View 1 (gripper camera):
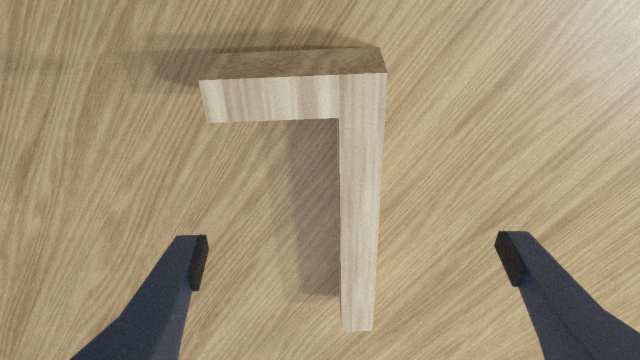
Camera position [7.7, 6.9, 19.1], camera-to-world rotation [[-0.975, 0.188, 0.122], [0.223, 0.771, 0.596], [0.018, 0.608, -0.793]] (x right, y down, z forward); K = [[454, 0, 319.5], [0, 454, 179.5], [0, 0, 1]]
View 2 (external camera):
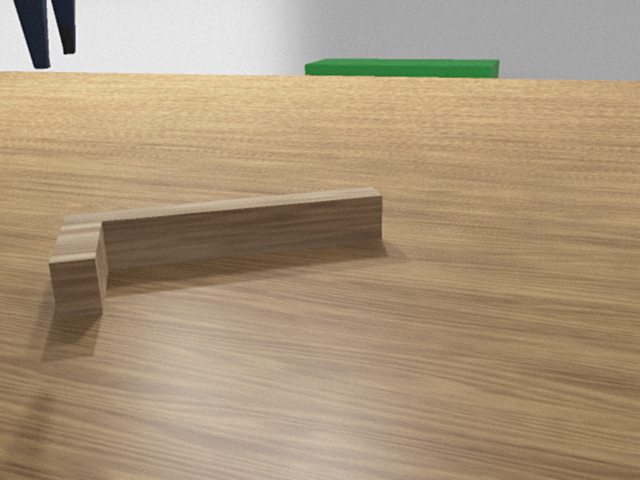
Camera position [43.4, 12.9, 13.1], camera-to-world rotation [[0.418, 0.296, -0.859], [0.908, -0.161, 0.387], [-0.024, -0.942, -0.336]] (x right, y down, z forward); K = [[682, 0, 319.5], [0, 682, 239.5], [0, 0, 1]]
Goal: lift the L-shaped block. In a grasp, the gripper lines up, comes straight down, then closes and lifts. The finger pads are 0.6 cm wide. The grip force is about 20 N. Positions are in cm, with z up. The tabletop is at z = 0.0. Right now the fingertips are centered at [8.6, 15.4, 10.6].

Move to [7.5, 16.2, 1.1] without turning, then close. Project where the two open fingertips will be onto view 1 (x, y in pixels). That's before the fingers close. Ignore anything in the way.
[278, 93] and [450, 91]

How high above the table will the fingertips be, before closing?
1.1 cm

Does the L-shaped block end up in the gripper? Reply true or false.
false

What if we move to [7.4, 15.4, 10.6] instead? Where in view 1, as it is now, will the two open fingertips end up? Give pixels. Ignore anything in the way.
[251, 233] and [541, 229]

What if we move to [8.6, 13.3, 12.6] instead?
[153, 239] and [527, 234]
